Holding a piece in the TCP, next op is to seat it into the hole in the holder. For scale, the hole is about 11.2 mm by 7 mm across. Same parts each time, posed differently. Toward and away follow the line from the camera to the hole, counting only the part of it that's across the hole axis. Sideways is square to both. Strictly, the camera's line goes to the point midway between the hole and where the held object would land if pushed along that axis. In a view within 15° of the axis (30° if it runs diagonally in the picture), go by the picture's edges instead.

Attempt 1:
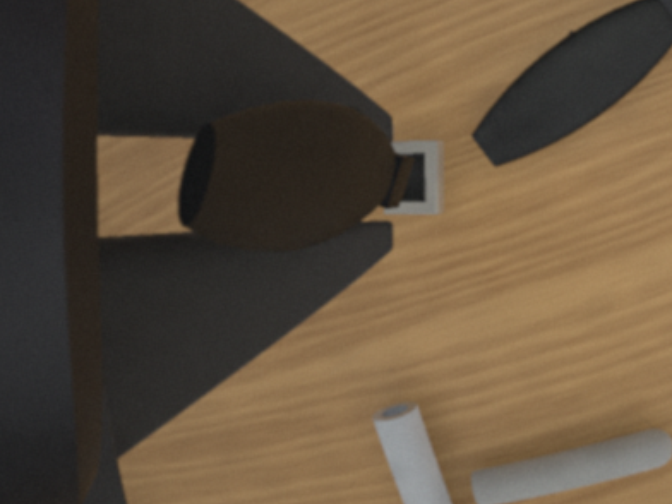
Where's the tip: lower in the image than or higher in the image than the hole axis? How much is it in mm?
0.7 mm higher
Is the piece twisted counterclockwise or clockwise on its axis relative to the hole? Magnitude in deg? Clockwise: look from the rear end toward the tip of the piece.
19 degrees clockwise
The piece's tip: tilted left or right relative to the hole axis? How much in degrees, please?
0 degrees
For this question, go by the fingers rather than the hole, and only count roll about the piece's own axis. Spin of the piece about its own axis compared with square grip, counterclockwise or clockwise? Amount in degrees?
19 degrees clockwise
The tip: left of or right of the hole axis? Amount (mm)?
4.9 mm right
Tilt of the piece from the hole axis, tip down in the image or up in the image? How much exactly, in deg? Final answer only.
2 degrees down
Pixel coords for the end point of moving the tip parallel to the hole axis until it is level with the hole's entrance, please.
(429, 175)

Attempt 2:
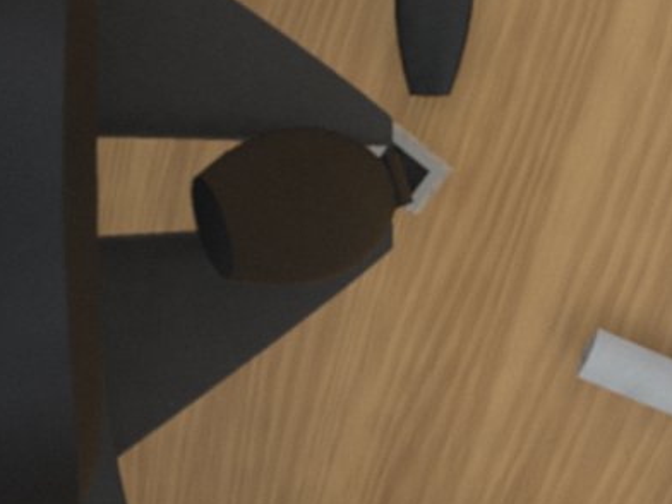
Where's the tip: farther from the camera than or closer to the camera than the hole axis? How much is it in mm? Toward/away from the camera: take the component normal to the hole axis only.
5.7 mm closer
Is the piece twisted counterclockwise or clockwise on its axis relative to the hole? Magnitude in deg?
34 degrees clockwise
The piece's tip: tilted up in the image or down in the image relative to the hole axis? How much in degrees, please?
2 degrees up
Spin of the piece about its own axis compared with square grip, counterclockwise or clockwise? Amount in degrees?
17 degrees counterclockwise
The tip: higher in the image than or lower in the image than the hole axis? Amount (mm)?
2.7 mm lower
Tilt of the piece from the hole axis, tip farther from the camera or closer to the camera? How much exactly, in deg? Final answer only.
2 degrees farther
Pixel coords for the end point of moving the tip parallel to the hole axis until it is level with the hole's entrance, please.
(425, 179)

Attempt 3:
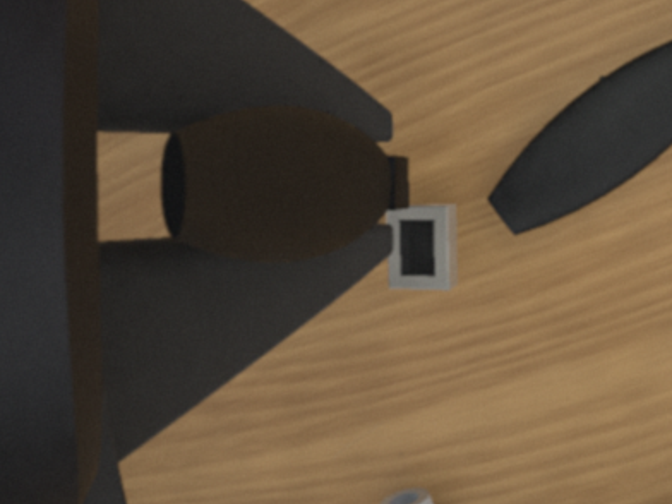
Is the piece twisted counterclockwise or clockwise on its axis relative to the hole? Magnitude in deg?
1 degree clockwise
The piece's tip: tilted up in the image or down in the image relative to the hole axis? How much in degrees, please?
0 degrees
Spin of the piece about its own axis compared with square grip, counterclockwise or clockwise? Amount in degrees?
0 degrees
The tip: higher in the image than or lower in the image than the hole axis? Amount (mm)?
13.6 mm higher
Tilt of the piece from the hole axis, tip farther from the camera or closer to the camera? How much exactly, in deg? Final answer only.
0 degrees
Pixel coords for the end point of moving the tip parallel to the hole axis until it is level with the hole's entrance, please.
(413, 182)

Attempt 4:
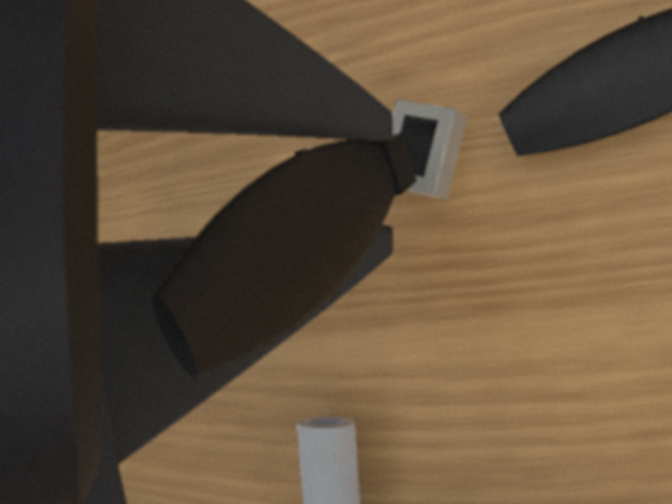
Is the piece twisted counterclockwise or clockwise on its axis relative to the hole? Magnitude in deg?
22 degrees counterclockwise
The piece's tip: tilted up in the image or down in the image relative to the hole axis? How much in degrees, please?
24 degrees up
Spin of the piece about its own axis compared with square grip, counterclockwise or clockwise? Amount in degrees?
11 degrees counterclockwise
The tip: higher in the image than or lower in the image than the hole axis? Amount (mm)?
3.9 mm lower
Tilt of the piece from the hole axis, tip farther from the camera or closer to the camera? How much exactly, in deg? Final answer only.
14 degrees farther
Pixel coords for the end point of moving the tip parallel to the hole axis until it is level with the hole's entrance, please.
(409, 164)
